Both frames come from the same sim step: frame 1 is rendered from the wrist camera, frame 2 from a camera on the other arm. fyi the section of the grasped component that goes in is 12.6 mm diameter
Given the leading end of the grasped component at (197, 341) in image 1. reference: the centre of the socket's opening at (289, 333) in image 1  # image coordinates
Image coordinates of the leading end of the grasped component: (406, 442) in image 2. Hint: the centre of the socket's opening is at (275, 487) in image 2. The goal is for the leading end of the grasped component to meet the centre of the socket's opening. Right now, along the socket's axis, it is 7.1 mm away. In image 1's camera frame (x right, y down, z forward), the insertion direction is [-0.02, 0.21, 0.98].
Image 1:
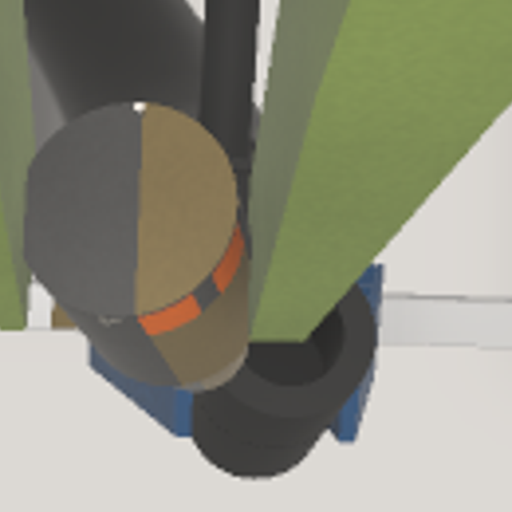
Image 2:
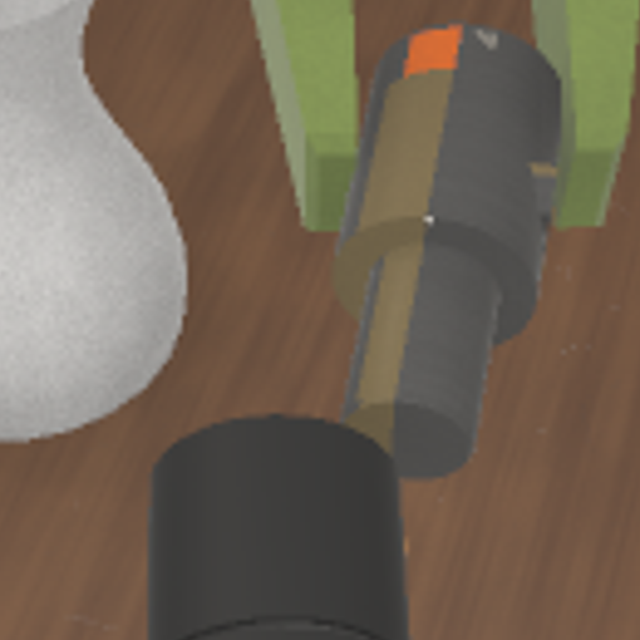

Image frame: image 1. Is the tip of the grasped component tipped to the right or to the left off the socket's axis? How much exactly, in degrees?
Right, 11.0°
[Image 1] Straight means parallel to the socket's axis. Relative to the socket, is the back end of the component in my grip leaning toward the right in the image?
No
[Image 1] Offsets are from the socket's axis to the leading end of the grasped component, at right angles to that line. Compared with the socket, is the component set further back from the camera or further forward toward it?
Further forward
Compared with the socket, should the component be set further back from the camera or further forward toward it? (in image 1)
Further back
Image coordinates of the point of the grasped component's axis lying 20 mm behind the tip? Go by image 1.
(169, 290)
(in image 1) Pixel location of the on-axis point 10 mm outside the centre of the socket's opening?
(300, 309)
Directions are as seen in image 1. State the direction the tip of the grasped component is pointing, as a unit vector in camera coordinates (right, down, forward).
[0.18, 0.21, 0.96]
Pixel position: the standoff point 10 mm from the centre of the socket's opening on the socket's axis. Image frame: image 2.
(272, 395)
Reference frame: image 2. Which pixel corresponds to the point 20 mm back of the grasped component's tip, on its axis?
(436, 274)
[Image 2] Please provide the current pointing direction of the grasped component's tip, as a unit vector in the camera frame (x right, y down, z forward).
[-0.15, 0.84, -0.51]
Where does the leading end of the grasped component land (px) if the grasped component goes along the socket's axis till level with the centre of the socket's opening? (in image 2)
(410, 507)
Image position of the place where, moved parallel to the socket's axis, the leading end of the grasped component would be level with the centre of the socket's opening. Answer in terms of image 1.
(194, 357)
